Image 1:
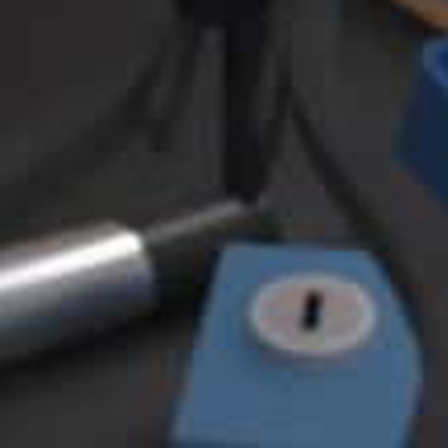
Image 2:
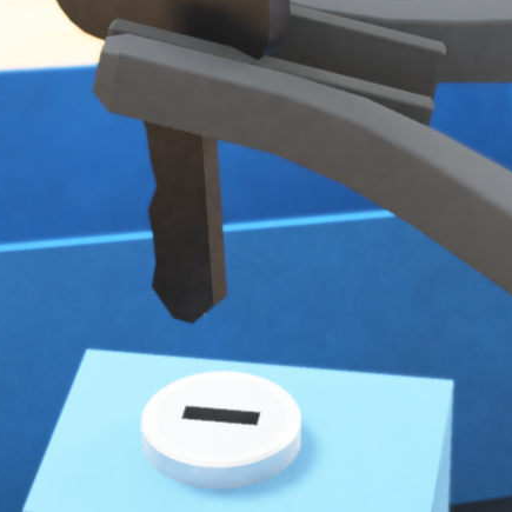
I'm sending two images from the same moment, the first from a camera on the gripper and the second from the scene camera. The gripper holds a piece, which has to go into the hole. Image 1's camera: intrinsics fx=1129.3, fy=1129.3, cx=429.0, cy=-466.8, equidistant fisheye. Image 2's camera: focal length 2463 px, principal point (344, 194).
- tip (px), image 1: (247, 202)
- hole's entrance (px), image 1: (311, 311)
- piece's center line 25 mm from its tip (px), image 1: (248, 42)
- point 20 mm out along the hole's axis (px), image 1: (306, 203)
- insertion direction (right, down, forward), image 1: [-0.01, 1.00, 0.05]
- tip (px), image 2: (189, 315)
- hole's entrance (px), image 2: (221, 415)
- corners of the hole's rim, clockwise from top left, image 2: (185, 405), (261, 412), (257, 426), (180, 419)
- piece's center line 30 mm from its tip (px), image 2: (170, 52)
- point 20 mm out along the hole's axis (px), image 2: (217, 263)
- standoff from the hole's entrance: 18.5 mm
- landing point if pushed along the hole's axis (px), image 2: (193, 458)
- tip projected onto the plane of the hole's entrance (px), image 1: (256, 300)
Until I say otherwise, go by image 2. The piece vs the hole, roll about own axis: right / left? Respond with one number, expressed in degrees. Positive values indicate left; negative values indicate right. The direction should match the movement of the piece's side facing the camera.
25
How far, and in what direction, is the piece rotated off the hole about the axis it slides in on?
25 degrees clockwise
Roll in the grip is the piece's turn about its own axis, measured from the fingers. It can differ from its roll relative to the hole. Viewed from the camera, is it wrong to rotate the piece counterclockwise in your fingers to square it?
No
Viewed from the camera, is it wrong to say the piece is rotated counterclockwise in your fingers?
Yes
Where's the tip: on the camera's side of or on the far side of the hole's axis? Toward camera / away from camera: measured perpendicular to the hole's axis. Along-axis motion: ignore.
camera's side
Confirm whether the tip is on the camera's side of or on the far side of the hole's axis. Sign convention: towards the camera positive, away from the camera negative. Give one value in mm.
7.6
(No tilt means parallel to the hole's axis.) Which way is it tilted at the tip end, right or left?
right
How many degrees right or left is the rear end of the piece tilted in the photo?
2° left.
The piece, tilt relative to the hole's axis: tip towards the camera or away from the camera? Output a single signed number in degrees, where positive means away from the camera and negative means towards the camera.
-3
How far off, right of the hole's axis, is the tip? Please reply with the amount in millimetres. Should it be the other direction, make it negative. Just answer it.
-3.1
